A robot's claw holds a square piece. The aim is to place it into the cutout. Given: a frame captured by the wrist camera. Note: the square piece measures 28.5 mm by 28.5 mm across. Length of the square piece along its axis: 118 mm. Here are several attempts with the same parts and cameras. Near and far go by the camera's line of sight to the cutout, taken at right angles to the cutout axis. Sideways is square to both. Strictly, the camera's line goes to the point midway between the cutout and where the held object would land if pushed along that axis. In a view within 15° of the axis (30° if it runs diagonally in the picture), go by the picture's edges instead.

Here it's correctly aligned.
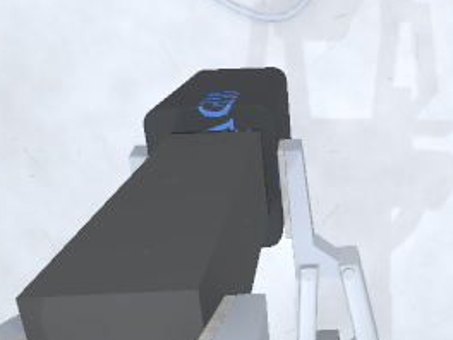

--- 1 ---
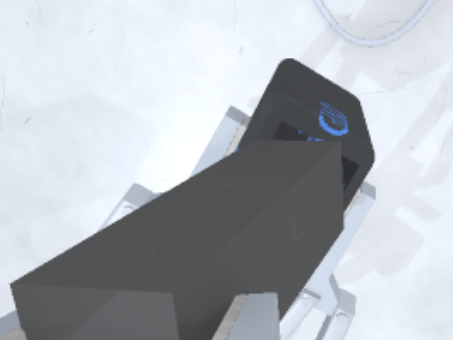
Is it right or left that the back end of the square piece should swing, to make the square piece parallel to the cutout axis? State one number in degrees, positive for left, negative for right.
-14
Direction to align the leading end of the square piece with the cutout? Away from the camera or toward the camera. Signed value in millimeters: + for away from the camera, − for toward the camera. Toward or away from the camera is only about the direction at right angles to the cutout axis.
0
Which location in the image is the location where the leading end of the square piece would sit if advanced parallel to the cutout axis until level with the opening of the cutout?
(300, 181)

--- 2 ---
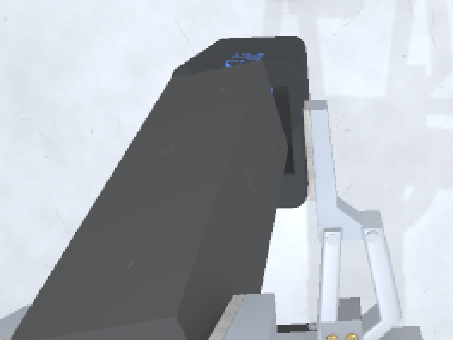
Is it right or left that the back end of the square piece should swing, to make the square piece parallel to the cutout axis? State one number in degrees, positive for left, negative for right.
-3
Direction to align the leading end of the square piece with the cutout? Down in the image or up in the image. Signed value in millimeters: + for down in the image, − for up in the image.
8
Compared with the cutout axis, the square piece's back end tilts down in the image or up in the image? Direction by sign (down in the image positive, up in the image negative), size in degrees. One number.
12
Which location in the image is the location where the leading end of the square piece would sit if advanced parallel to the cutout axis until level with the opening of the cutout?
(235, 108)

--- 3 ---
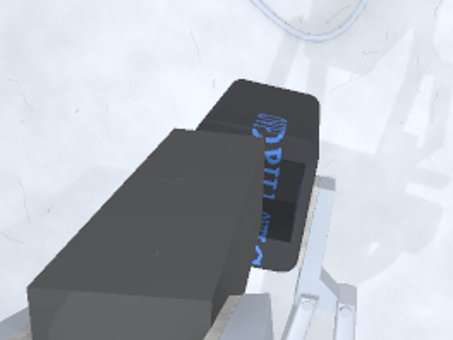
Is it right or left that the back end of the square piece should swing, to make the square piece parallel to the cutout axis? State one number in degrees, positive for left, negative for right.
0
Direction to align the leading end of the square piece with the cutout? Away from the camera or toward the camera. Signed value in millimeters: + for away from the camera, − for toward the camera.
3
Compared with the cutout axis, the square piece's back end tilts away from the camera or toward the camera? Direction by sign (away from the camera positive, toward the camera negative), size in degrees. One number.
0
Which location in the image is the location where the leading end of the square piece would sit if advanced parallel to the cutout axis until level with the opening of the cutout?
(222, 171)

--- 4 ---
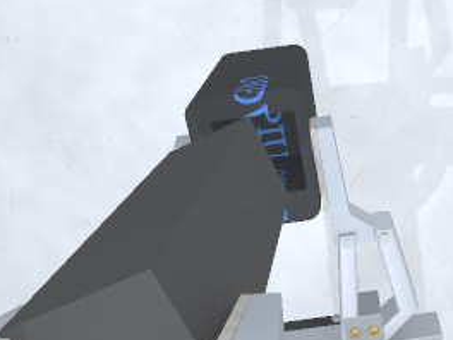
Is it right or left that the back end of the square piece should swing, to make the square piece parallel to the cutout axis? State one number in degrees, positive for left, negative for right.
-3
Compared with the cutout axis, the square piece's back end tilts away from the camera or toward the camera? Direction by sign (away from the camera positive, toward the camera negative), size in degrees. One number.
-2
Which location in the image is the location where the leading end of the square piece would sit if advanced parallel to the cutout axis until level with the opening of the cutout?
(237, 155)

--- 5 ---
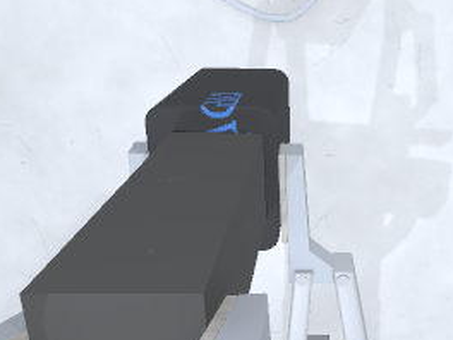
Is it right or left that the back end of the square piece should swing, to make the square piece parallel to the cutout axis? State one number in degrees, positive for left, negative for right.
0
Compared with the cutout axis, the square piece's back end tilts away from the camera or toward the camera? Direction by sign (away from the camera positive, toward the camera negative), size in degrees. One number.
0
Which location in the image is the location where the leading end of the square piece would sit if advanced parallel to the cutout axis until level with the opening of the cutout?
(221, 175)

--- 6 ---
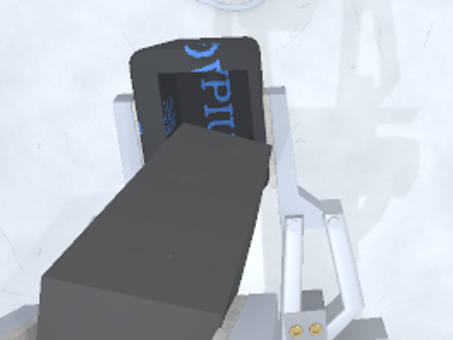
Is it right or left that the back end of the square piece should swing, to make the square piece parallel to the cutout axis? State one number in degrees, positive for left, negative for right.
-5
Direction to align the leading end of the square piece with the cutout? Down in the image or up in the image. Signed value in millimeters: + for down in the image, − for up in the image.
-17
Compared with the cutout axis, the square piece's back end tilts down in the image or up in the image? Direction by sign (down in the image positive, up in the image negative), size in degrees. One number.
3
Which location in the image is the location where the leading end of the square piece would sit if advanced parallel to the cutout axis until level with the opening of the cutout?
(222, 169)
